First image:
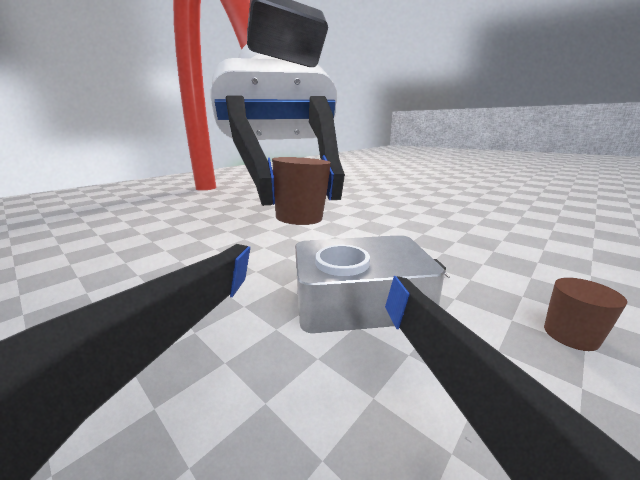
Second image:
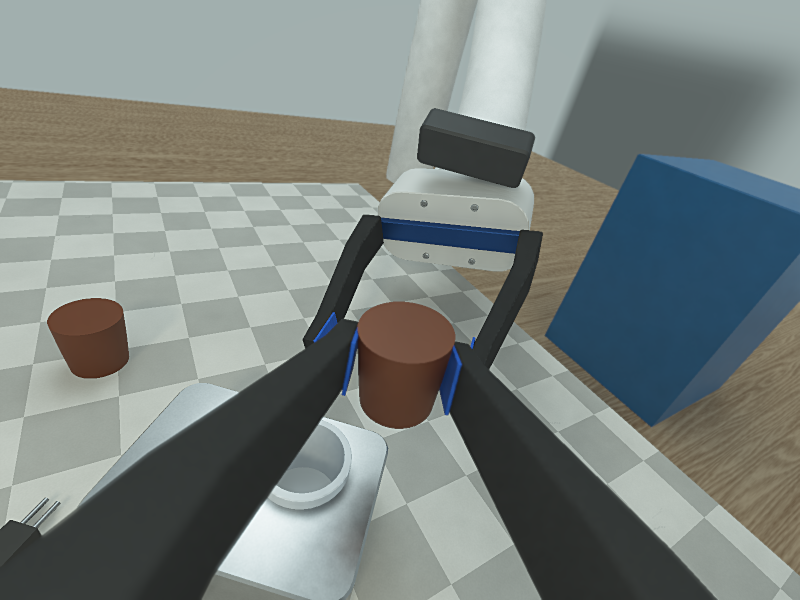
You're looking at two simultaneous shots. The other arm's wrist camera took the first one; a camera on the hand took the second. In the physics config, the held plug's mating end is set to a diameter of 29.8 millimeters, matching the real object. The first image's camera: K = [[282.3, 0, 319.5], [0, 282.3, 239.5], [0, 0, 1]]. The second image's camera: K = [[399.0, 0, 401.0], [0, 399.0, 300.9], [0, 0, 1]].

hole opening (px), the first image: (342,255)
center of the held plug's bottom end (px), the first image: (299,217)
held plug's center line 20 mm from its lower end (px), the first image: (300,183)
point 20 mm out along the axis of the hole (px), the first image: (343,227)
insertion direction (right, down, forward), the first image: [0.01, 0.92, 0.39]
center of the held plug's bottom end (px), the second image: (396,398)
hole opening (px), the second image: (305,455)
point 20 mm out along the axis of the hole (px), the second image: (308,422)
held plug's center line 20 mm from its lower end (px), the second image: (402,357)
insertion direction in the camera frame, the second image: [-0.20, 0.81, 0.55]
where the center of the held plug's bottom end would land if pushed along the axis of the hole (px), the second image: (381,450)
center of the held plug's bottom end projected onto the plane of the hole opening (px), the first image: (301,266)
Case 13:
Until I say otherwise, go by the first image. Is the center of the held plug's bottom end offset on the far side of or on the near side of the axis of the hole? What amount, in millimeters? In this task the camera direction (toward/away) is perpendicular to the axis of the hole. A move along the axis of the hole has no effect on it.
14.8 mm to the near side
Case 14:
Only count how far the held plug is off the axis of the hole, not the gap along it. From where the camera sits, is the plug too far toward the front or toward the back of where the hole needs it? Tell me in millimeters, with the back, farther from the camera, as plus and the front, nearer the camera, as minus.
-14.8 mm
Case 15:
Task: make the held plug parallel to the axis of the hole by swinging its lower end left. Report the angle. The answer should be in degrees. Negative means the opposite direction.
-5
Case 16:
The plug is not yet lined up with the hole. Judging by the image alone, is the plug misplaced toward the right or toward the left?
Toward the left
